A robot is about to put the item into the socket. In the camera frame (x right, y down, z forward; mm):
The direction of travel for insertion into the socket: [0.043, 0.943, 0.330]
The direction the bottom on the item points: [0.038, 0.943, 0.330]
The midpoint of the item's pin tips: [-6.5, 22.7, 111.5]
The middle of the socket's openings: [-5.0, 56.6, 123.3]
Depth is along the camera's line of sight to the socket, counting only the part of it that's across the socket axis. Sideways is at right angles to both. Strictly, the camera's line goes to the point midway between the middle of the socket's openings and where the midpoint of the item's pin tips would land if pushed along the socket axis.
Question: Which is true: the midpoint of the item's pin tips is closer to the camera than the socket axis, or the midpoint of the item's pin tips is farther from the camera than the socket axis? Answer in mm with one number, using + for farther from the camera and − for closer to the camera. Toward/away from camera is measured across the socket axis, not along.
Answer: 0.0

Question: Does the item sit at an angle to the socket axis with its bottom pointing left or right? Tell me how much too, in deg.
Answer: 0°

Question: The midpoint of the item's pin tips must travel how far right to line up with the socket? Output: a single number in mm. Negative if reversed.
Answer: -0.1

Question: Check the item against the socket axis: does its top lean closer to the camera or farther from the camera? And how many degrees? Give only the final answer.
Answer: 0°
